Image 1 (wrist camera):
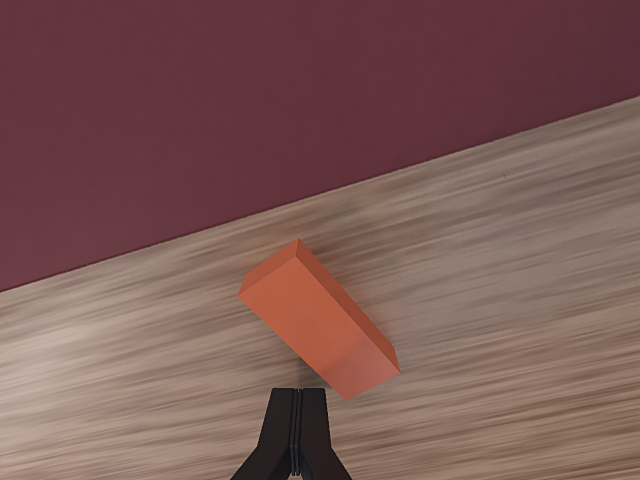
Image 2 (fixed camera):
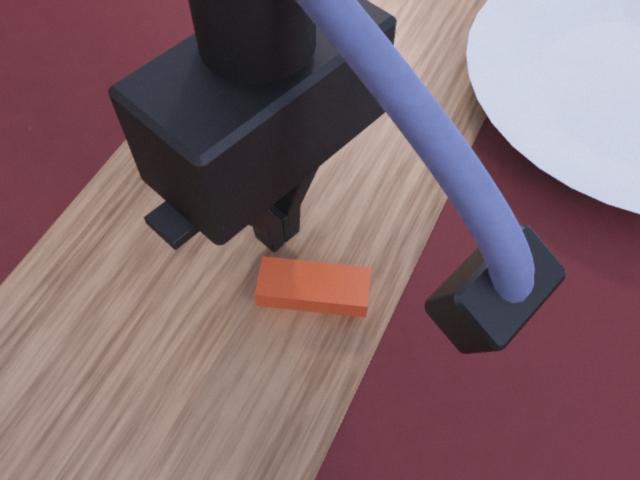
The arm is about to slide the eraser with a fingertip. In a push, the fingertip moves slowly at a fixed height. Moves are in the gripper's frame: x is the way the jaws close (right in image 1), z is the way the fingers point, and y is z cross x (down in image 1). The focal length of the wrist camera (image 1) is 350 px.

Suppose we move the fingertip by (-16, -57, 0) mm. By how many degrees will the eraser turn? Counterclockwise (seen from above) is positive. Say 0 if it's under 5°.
-15
